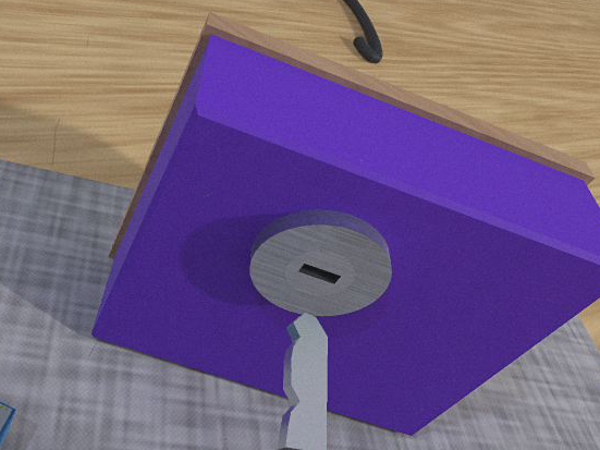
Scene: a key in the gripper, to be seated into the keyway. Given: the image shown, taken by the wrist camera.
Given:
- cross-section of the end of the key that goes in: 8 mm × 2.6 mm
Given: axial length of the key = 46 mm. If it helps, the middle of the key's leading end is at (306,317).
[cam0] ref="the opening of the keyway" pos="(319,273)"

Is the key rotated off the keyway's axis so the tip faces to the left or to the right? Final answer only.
Right
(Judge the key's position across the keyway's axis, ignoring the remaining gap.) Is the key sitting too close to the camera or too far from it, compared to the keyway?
Too far
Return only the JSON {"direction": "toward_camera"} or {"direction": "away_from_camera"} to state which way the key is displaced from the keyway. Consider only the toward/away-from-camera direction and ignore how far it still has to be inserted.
{"direction": "away_from_camera"}
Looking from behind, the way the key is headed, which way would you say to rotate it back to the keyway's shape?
Counterclockwise.
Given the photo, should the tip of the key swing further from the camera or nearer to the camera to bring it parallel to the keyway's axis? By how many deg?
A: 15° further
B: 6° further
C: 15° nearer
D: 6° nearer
B
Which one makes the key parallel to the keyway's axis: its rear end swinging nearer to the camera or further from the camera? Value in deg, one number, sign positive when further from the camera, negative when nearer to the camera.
-6
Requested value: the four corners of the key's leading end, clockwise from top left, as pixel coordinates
(297,317), (305,312), (315,317), (308,322)
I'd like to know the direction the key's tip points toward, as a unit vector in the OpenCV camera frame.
[0.15, -0.68, 0.71]
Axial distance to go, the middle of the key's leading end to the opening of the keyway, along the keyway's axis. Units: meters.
0.0100 m
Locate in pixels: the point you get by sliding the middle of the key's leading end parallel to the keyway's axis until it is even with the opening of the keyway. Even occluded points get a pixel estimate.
(305,275)
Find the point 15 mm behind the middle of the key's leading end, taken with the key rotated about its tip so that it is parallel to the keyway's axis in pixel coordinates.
(308,392)
